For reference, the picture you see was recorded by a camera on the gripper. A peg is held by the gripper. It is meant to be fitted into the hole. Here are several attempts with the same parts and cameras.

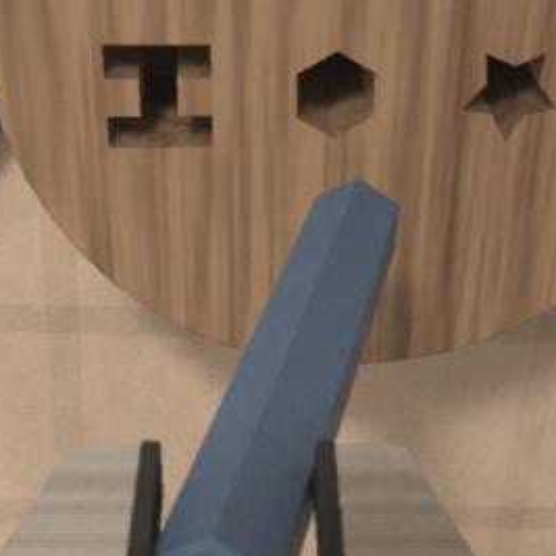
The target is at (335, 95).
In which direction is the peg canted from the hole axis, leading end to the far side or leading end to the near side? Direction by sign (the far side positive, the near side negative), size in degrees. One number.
5

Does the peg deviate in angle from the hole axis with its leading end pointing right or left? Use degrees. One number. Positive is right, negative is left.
14
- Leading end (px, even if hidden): (356, 220)
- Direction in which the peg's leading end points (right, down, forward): [0.22, -0.56, 0.80]

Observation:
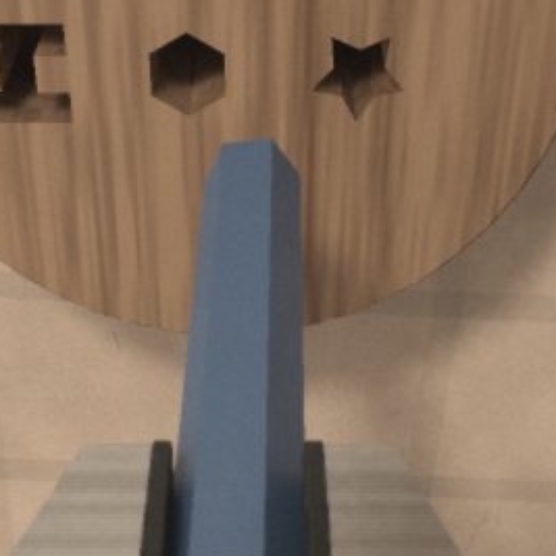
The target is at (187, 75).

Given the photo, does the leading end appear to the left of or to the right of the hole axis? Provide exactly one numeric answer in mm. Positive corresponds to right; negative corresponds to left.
8.9

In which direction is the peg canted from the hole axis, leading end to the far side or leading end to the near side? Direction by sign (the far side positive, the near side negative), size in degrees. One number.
-1

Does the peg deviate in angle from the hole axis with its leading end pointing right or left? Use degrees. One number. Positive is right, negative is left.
0
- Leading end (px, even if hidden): (252, 176)
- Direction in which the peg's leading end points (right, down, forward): [0.02, -0.64, 0.76]

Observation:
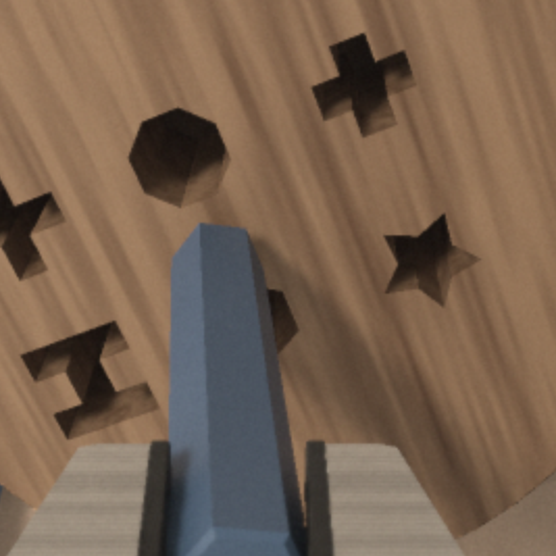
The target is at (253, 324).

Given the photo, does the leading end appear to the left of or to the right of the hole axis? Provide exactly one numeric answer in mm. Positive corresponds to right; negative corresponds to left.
-5.3

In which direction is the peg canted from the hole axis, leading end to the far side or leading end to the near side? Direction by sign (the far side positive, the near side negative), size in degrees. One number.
3

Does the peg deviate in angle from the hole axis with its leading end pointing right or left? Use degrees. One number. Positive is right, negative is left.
-5
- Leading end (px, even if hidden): (217, 262)
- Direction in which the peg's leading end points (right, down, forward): [-0.05, -0.48, 0.87]
